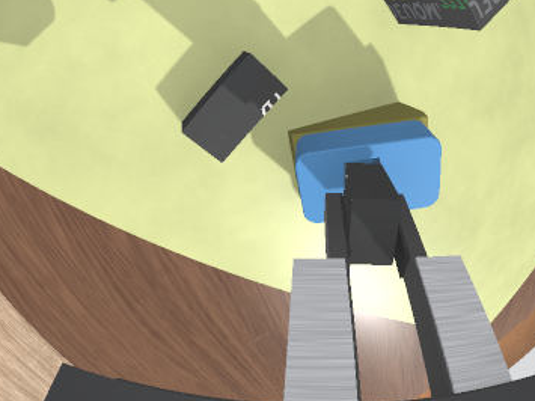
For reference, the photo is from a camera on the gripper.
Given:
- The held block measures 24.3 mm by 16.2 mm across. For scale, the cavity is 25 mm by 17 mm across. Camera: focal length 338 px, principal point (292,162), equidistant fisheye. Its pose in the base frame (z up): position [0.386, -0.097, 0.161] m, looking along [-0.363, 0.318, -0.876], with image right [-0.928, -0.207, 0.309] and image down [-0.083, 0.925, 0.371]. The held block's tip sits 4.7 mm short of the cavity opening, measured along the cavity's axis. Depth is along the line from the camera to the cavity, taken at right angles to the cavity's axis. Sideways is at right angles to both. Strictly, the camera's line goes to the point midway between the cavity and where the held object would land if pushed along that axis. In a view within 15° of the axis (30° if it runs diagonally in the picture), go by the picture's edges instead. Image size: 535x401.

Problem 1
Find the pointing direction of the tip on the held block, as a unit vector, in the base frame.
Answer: [-0.43, 0.05, -0.90]
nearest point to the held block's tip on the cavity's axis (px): (365,188)
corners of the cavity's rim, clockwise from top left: (343,162), (379,157), (381,203), (347,208)
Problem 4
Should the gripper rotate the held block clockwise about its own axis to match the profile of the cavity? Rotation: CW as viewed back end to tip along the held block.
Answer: no
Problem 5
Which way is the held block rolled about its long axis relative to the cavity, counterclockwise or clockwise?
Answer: clockwise
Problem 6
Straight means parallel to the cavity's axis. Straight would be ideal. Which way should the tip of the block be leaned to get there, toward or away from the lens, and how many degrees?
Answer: Toward the lens, 12°
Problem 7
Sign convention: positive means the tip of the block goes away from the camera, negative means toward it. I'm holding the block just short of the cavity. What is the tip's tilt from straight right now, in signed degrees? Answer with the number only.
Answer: 12
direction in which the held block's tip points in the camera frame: [0.11, -0.25, 0.96]
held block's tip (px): (361,188)
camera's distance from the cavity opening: 16.0 cm
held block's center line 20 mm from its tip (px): (366,205)
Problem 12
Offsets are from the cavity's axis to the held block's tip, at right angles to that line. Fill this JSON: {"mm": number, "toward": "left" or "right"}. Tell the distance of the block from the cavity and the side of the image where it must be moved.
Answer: {"mm": 1.5, "toward": "right"}
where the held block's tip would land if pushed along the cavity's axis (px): (360,183)
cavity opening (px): (363,183)
